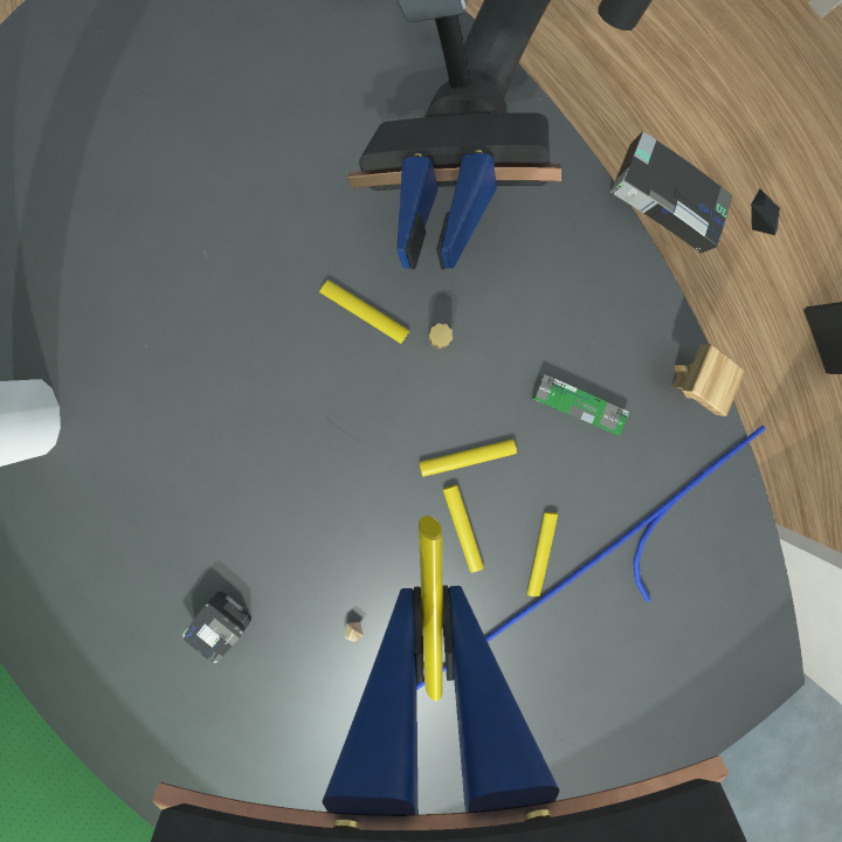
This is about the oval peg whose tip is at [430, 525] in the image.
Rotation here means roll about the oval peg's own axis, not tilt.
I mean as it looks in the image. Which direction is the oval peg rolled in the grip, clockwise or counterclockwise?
Counterclockwise

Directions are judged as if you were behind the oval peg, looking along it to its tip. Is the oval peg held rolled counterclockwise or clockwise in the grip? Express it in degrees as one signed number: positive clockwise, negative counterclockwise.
11

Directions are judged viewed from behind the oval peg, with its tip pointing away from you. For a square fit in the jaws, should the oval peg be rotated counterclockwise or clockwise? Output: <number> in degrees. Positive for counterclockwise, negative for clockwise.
11

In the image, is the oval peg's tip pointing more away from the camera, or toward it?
Toward
